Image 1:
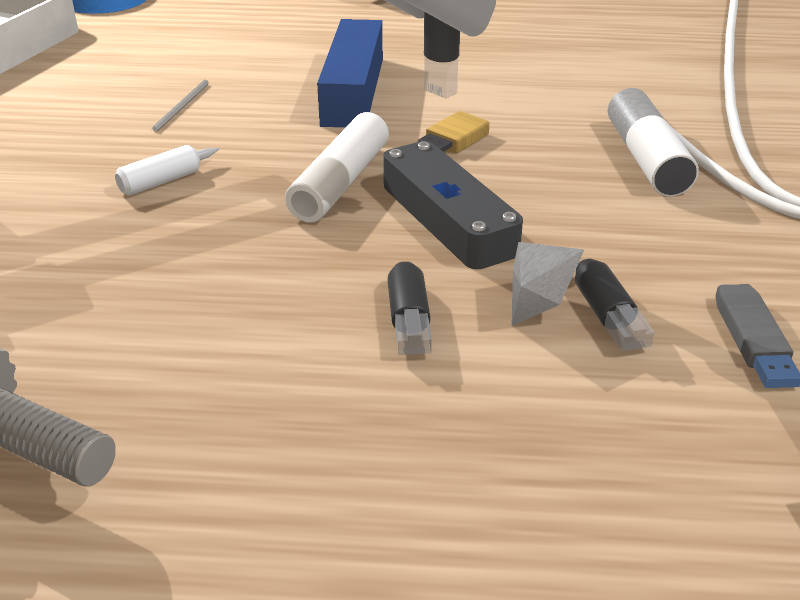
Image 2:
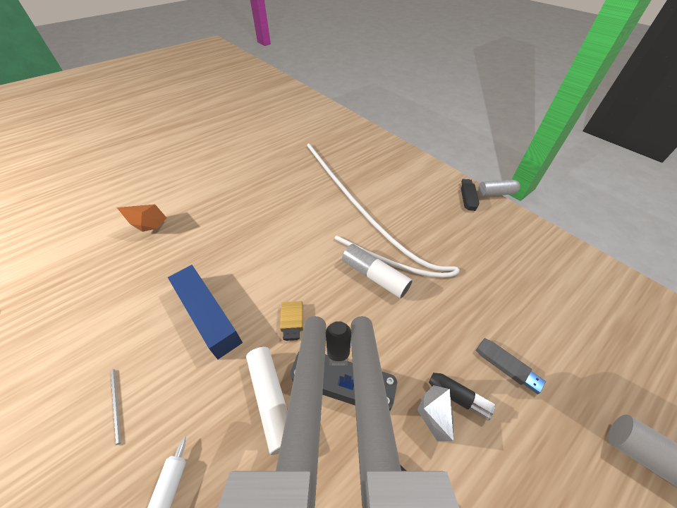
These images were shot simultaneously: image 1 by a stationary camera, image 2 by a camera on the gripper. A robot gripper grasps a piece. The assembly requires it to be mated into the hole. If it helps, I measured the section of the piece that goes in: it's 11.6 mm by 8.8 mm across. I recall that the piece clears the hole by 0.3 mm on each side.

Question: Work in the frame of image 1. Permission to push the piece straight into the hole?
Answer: No. Turn the piece 17° clockwise, as seen from its upper end. Shift the piece 3 mm to the right and 5 mm nearer to the camera. Then push it straight in.
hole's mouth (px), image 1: x=446, y=190
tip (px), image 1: x=440, y=92
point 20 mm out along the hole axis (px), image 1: x=447, y=147
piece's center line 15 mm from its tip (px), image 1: x=441, y=55
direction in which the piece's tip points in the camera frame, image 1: [0.00, 0.80, 0.60]
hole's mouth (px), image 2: x=346, y=382
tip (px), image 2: x=338, y=360
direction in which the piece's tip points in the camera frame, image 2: [0.00, 0.63, 0.77]
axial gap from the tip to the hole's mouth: 42 mm
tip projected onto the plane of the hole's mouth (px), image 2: x=338, y=381
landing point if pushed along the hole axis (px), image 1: x=438, y=184

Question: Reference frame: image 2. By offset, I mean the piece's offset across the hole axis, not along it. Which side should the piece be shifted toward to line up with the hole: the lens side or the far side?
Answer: the lens side

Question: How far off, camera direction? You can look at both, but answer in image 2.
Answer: 1 mm too far from the camera.
